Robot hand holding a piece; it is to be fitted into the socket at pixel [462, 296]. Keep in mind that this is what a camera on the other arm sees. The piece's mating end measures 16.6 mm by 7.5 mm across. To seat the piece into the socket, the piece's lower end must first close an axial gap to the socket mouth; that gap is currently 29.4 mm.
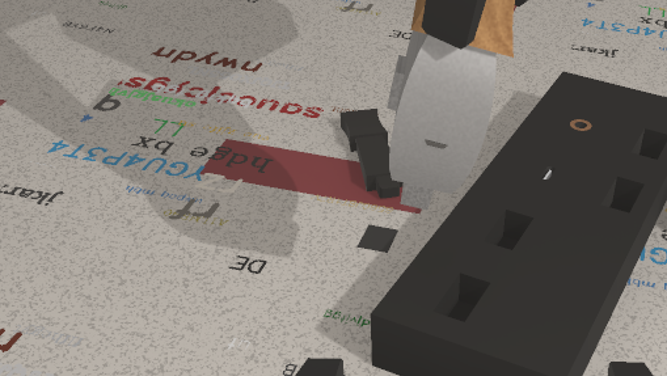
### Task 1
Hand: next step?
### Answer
Swing the piece's tail end 12° left, pivoting on its tip. Roll it 22° clockwise, as seen from its tail end. Shift the piece 14.1 mm right and 9.6 mm to the near side. Then guide it straight in.
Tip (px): (415, 191)
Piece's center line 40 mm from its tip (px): (452, 58)
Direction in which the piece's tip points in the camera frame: [-0.27, 0.74, 0.61]
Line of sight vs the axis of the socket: 49°
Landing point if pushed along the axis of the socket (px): (414, 273)
